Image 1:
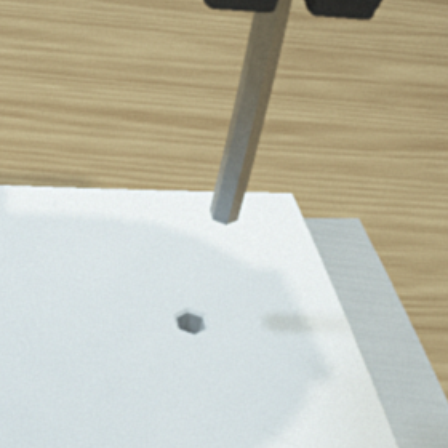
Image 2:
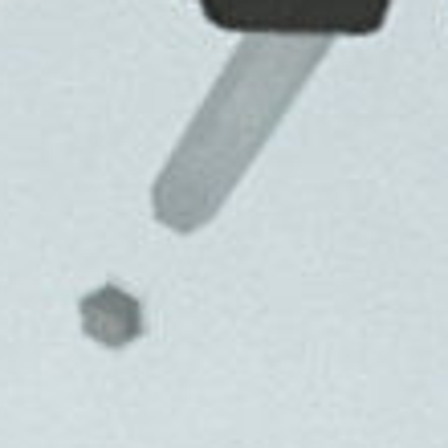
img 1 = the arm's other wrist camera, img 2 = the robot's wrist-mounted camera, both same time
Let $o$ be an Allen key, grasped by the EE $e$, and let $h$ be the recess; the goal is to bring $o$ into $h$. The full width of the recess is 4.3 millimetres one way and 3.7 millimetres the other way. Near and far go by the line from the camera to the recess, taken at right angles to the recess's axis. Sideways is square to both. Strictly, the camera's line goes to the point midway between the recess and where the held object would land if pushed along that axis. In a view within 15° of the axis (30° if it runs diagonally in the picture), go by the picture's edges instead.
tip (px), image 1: [223, 216]
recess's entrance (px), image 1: [191, 321]
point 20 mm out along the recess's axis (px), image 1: [223, 198]
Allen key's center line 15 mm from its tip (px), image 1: [249, 110]
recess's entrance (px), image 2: [112, 313]
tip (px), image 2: [180, 205]
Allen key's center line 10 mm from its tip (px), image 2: [232, 124]
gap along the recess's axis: 1.72 cm
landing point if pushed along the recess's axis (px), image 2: [103, 314]
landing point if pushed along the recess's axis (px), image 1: [195, 320]

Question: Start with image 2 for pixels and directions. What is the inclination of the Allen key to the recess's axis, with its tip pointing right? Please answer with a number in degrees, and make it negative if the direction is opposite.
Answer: 0
